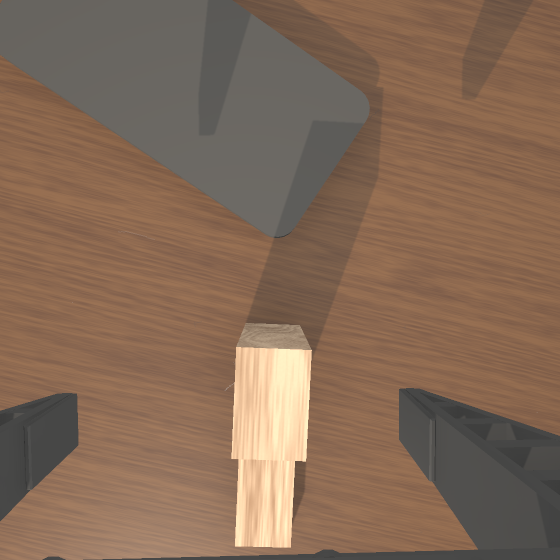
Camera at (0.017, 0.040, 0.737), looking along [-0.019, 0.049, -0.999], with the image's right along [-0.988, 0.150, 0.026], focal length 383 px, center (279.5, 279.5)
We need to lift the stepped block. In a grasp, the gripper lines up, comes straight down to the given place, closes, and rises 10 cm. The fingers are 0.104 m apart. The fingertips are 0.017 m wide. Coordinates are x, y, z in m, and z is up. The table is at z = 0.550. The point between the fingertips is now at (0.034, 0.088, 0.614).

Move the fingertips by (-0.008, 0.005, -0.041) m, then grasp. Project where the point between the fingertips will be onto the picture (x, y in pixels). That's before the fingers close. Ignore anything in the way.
(266, 387)

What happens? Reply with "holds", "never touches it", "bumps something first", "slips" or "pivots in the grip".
holds

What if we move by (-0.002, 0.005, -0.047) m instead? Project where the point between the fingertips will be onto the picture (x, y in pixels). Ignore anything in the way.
(253, 384)

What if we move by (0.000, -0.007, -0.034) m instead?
(244, 367)

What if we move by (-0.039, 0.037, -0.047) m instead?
(345, 441)

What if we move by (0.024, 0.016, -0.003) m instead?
(176, 470)
